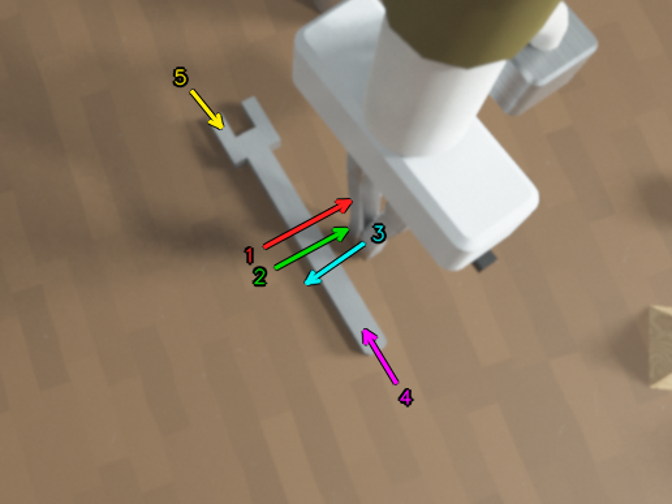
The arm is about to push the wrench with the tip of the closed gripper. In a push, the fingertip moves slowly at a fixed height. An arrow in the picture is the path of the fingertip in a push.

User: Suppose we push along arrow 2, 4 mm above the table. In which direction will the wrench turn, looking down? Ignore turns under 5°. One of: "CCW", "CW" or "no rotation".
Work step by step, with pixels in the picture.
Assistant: The push goes from [276, 267] to [346, 229].
In the picture, it goes mostly right.
The center of mass is at [294, 216].
The push's line passes below the center of mass.
Pushing right, below the center of mass, turns it counterclockwise.
Answer: CCW
